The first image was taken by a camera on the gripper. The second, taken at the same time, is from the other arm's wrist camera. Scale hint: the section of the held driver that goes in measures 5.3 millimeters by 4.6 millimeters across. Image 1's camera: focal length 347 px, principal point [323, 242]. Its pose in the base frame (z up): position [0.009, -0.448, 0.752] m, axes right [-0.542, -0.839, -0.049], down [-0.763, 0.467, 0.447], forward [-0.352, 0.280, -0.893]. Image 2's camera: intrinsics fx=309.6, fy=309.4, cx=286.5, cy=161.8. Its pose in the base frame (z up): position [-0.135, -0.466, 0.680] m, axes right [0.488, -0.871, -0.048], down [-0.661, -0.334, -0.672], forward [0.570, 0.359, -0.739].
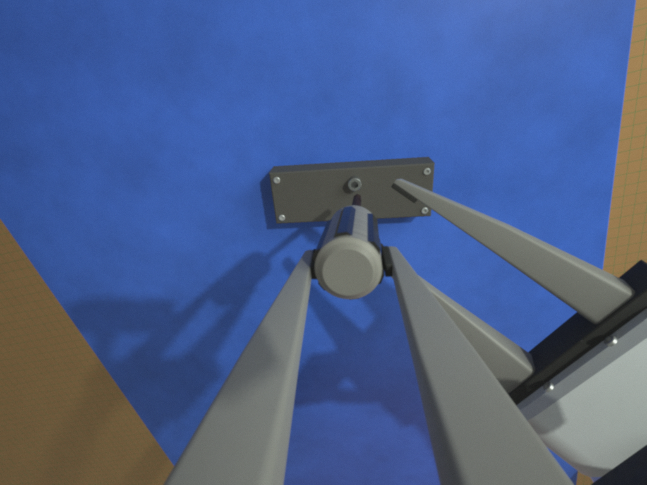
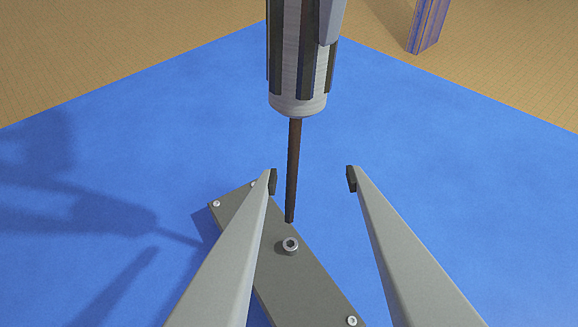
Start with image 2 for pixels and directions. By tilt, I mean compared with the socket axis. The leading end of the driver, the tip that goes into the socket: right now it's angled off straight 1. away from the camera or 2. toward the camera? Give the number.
2
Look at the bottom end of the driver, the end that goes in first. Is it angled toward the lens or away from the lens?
toward
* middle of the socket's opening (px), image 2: [290, 243]
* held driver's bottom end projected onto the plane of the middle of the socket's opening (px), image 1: [355, 185]
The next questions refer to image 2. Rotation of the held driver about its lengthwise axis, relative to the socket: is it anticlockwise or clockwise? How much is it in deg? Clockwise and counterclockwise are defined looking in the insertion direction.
Hard to tell from this view: somewhere between 5 degrees clockwise and 24 degrees anticlockwise. I'd look again from closer, or from another side.
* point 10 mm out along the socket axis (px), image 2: [289, 235]
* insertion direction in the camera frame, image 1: [0.05, -0.45, 0.89]
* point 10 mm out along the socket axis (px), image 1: [355, 189]
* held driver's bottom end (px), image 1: [357, 197]
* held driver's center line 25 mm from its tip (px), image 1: [356, 206]
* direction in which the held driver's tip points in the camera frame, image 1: [0.12, -0.32, 0.94]
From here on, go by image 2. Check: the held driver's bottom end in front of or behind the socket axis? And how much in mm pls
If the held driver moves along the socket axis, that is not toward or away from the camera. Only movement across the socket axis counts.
in front, 1 mm
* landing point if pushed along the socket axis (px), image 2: [290, 244]
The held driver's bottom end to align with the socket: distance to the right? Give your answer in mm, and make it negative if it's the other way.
0
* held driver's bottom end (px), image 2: [288, 220]
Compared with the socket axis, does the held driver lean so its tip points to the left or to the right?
left
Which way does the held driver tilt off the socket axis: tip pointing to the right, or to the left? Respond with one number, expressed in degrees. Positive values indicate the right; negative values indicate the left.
-5
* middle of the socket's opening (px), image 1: [354, 184]
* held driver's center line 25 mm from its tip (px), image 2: [291, 187]
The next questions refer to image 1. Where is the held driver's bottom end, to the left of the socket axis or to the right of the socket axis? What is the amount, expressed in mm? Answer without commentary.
right, 1 mm
